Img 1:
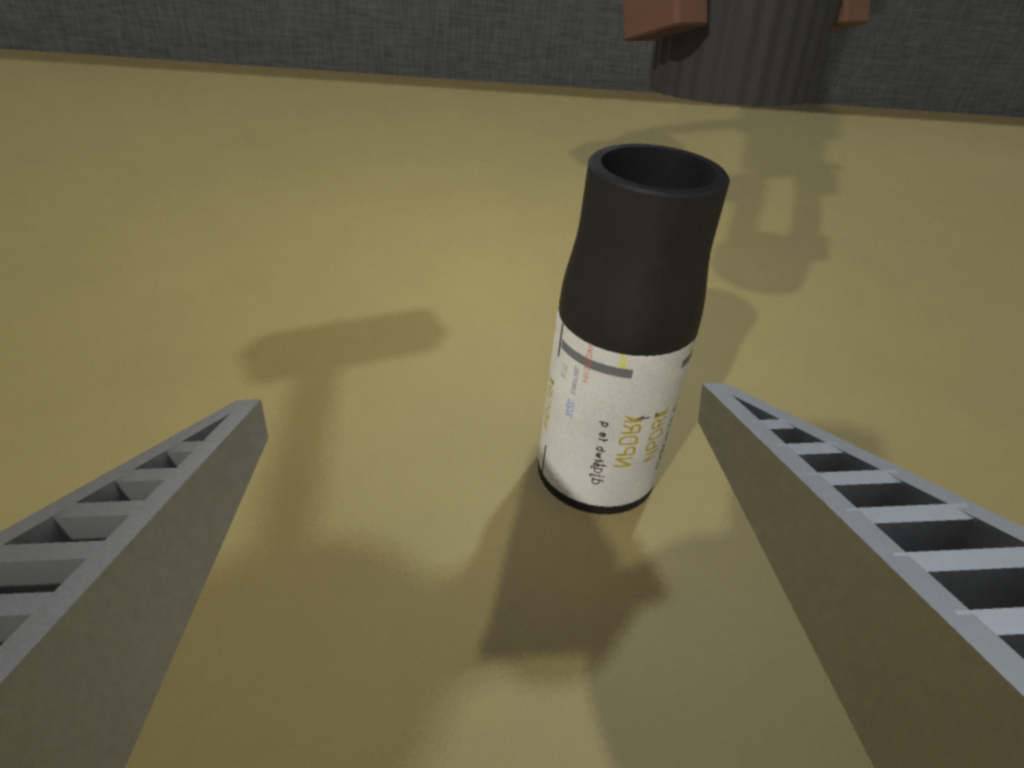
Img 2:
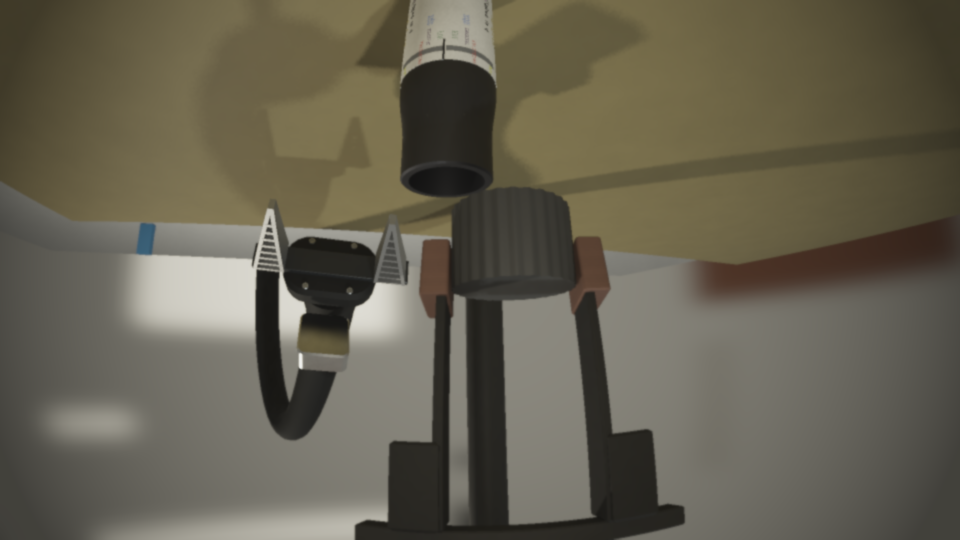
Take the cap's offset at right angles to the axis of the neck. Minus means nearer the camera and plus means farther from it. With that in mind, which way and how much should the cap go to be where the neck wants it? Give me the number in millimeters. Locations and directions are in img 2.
+7.4 mm
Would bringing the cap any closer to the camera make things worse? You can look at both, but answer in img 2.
Yes
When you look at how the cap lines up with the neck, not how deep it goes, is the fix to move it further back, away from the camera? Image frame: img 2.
Yes
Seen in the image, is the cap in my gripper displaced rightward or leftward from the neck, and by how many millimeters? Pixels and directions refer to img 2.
Rightward, 22.9 mm
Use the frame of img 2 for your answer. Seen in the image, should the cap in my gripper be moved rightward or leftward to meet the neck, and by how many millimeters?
Leftward, 22.9 mm
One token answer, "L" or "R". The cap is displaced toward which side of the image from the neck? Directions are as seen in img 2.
R
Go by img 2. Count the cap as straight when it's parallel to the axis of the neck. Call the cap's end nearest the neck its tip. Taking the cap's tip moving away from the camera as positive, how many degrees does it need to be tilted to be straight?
-6°
